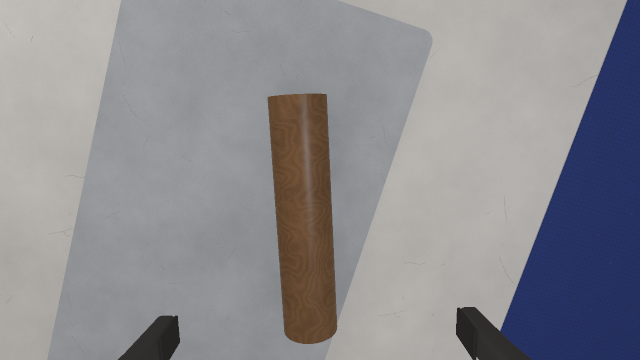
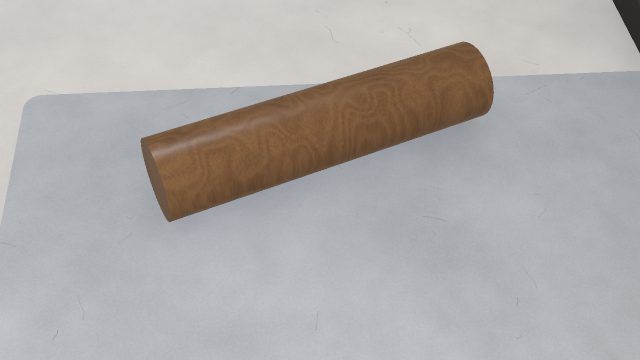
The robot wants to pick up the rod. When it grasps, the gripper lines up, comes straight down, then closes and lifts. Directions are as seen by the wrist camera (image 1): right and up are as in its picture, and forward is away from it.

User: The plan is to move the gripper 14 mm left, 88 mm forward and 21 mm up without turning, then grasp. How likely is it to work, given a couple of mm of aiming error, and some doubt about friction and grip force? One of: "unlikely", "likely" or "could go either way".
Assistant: unlikely

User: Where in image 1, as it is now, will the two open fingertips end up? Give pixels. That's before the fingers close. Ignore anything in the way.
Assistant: (211, 236) and (379, 231)
